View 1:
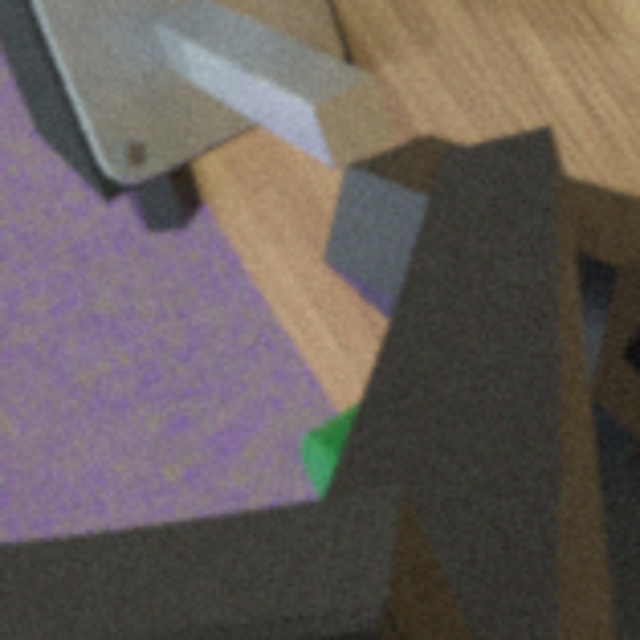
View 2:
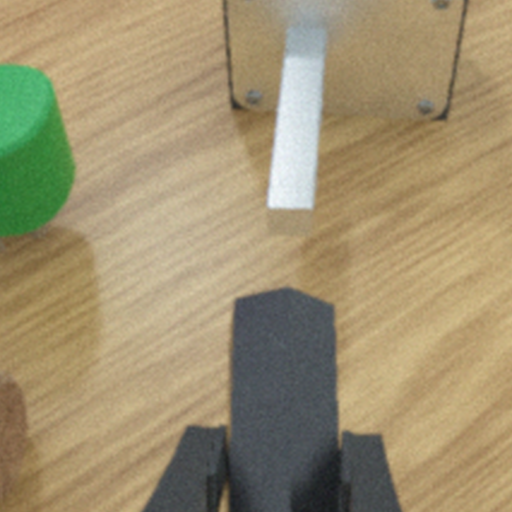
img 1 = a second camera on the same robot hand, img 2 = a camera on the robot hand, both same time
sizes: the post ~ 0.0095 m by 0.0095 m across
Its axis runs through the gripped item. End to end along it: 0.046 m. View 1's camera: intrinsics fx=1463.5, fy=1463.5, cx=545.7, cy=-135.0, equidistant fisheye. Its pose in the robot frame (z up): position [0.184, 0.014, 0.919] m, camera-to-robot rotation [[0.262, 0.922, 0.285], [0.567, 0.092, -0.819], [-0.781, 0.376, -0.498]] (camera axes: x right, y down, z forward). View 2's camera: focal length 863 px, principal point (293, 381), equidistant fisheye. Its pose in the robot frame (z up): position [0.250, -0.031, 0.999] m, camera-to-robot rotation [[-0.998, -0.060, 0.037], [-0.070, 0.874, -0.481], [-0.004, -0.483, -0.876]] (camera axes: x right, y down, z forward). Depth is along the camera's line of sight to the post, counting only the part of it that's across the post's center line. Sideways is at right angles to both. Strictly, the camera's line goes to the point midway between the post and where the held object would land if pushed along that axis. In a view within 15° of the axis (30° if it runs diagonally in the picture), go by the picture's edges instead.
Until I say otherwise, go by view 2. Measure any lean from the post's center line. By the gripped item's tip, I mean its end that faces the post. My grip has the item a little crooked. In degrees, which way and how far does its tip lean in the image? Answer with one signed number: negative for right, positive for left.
5°
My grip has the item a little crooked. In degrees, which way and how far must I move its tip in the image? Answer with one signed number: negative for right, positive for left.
-5°
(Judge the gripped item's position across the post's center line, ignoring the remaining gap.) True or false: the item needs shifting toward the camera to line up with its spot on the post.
False
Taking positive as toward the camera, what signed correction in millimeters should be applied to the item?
-9.8 mm
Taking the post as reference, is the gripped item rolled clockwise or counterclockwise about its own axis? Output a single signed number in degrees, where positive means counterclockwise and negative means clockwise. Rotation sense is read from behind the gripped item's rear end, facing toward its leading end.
21
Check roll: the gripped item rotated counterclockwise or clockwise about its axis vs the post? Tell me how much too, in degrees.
21° counterclockwise
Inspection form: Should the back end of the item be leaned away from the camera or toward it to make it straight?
The back end should be leaned 2° toward the camera.
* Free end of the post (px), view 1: (355, 123)
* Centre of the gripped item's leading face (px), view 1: (404, 225)
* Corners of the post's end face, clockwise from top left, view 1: (311, 107), (374, 74), (397, 139), (335, 172)
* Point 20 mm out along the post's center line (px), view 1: (435, 165)
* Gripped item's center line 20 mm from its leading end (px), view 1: (509, 268)
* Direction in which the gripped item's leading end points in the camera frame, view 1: [-0.58, 0.00, 0.82]
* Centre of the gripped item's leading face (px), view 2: (281, 315)
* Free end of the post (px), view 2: (289, 222)
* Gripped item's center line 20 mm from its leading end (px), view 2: (281, 418)
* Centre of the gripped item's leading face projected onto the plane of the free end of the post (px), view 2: (292, 191)
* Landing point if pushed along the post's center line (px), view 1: (287, 153)
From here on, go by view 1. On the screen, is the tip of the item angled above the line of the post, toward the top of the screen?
No
